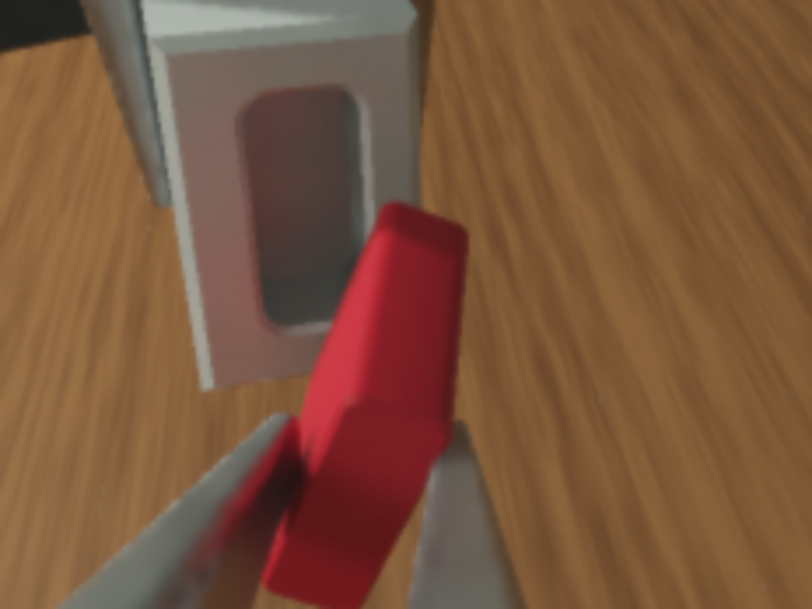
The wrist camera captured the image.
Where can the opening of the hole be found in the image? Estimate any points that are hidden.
(310, 217)
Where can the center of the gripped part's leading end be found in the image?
(388, 305)
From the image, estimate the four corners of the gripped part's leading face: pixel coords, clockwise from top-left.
(389, 199), (468, 229), (387, 399), (314, 374)
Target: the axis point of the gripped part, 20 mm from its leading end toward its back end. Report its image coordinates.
(373, 389)
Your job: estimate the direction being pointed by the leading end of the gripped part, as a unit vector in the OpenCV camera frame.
[0.03, -0.59, 0.81]
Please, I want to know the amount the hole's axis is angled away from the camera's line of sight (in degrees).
30
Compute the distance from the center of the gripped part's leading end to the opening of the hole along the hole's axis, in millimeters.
7.0
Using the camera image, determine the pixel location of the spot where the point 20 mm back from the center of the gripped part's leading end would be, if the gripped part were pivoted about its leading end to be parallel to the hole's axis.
(419, 384)
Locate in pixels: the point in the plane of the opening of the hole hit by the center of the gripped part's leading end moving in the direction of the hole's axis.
(378, 280)
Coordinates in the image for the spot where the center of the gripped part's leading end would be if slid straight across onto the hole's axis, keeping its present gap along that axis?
(318, 241)
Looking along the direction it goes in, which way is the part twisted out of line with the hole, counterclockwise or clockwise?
It's twisted 22° clockwise out of line.
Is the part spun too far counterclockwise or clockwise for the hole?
Clockwise
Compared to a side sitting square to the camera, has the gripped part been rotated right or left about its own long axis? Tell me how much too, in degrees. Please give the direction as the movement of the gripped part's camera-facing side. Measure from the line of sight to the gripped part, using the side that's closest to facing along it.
12° right
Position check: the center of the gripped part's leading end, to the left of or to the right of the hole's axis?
Right
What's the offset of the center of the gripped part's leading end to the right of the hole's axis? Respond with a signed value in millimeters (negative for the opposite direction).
6.3
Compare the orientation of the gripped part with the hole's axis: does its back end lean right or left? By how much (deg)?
18° left
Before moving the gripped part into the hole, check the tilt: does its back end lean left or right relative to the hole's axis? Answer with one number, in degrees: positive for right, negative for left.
-18
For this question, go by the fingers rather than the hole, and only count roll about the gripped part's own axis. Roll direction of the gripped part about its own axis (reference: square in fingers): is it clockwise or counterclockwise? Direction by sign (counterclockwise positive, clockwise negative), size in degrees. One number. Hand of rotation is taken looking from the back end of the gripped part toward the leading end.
-22
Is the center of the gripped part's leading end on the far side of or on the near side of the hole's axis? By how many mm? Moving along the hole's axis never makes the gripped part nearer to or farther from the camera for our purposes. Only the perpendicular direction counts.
14.2 mm to the far side
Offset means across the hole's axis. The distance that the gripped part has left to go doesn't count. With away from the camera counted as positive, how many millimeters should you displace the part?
-14.2 mm
